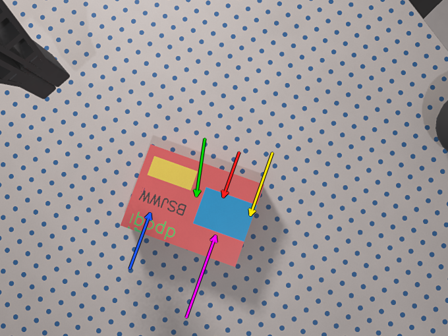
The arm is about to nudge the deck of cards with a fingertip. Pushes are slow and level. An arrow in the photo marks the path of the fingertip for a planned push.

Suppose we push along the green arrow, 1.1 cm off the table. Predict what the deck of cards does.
It slides along with almost no turn.
